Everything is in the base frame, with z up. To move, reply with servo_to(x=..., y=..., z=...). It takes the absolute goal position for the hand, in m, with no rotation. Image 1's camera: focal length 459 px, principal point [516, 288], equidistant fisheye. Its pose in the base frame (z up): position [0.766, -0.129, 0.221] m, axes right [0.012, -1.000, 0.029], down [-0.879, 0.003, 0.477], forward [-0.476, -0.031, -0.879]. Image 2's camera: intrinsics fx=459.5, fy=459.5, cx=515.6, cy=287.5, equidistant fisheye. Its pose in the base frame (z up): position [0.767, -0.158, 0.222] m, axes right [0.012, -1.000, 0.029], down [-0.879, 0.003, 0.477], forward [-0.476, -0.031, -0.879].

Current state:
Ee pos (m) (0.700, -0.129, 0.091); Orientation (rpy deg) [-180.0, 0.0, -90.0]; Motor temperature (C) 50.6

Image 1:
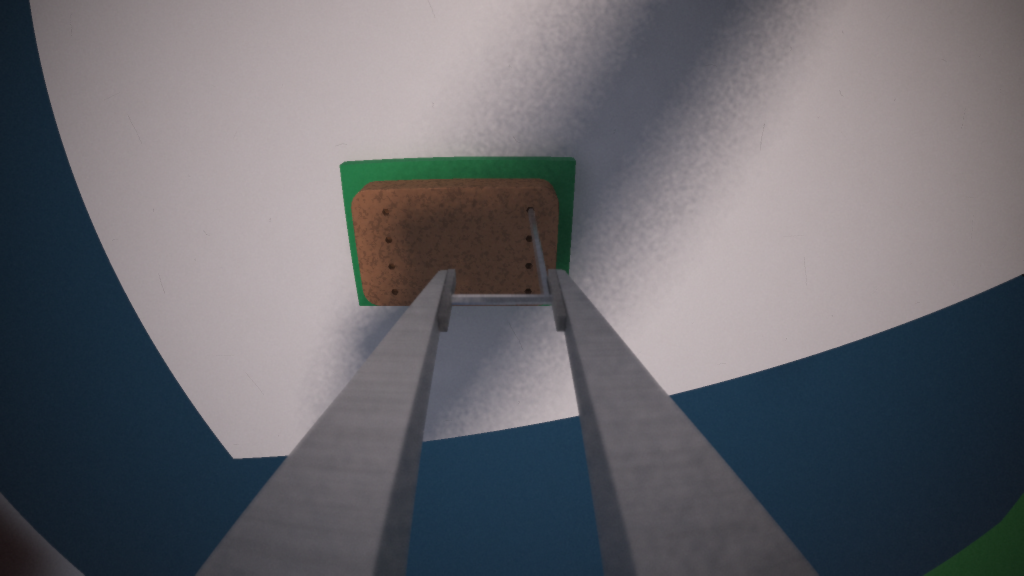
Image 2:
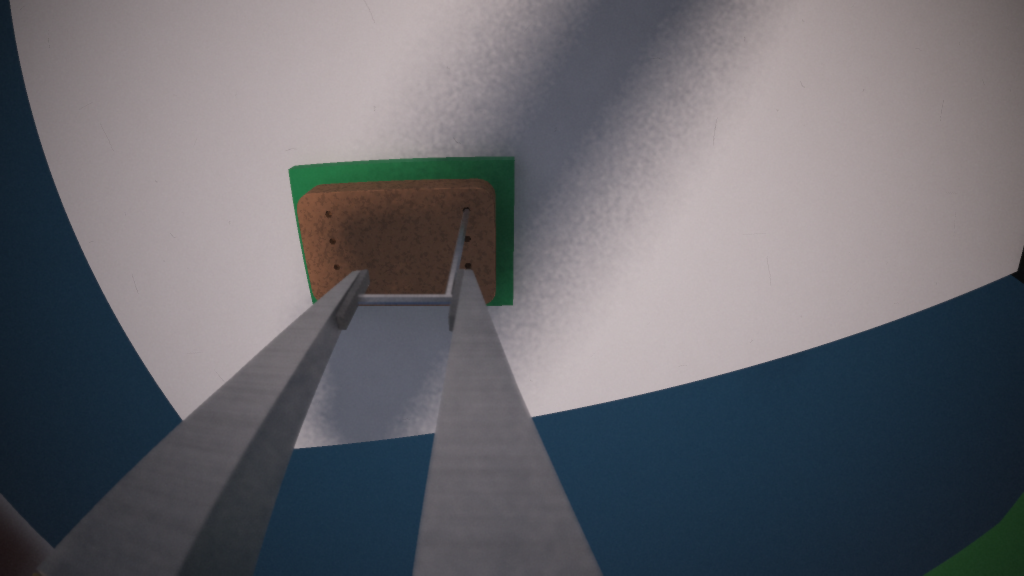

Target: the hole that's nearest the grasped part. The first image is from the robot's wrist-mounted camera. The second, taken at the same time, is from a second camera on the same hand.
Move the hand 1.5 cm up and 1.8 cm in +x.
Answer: servo_to(x=0.718, y=-0.129, z=0.106)
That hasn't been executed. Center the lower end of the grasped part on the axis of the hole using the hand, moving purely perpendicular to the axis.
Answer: servo_to(x=0.700, y=-0.129, z=0.091)
